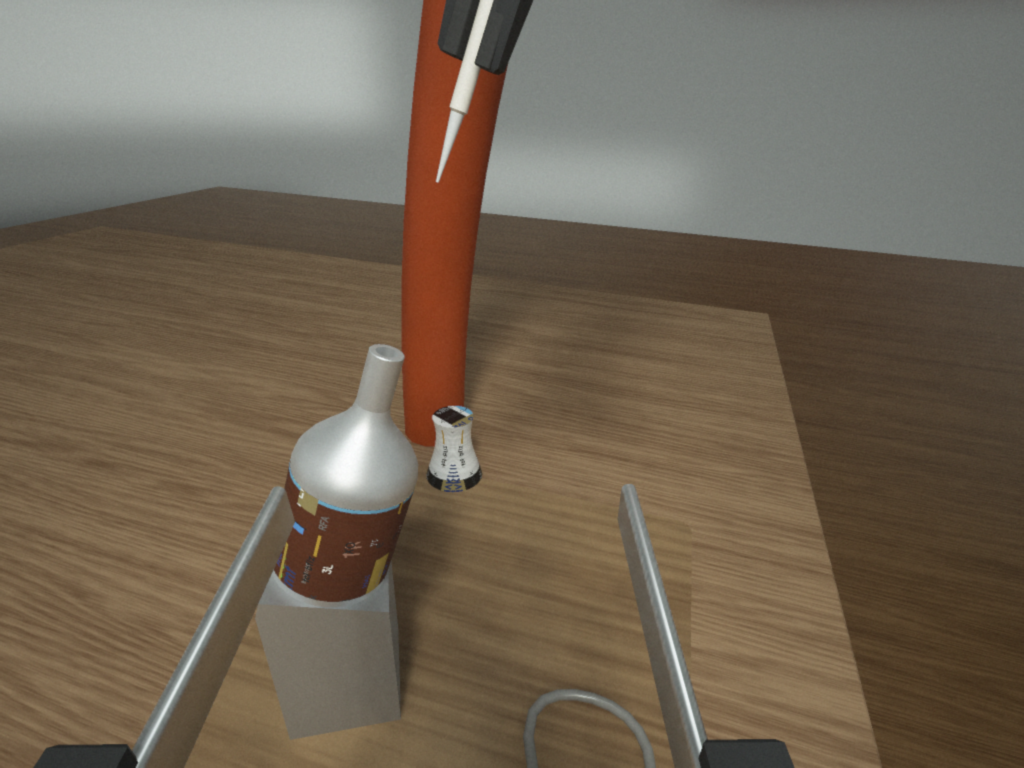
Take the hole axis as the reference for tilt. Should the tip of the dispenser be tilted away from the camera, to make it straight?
Yes
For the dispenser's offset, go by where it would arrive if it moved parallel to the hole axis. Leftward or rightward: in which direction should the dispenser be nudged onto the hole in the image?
Leftward
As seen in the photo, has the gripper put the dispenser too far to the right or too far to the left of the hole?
It has put it too far to the right.
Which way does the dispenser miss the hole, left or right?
right
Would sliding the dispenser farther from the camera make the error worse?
Yes
